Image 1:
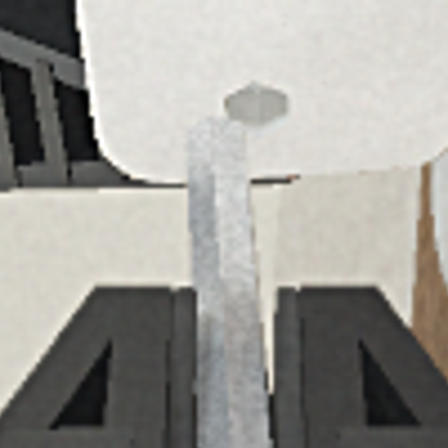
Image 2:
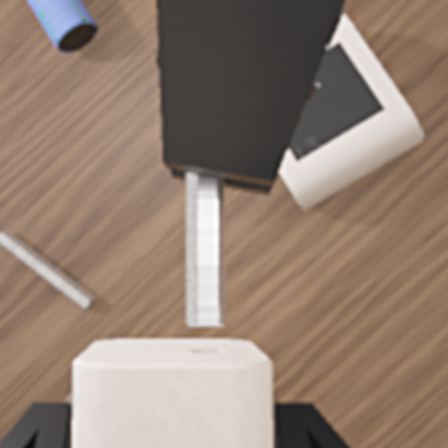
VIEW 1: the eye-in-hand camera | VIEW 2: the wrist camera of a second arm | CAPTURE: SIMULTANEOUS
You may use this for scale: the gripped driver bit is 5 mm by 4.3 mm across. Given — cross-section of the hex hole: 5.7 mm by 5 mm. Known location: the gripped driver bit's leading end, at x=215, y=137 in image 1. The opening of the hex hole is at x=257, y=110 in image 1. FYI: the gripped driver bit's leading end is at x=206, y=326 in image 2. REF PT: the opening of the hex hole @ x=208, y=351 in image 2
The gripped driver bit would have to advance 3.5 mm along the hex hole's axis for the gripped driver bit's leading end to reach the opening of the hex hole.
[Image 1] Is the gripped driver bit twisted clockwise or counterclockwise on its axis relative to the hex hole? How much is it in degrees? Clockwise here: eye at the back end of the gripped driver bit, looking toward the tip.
Counterclockwise, 5°
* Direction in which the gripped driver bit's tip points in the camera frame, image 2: [0.00, 0.98, -0.18]
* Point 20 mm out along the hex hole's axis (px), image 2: x=207, y=199
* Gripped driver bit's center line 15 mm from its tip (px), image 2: x=205, y=209

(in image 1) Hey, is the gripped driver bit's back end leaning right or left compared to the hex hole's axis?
Right
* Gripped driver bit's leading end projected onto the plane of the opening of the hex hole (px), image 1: x=216, y=108

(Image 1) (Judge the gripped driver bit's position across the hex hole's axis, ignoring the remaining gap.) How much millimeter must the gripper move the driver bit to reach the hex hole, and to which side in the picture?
3.2 mm to the right

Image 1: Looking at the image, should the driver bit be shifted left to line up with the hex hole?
No
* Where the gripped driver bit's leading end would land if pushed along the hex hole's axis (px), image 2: x=206, y=354
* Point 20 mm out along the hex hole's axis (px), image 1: x=259, y=301
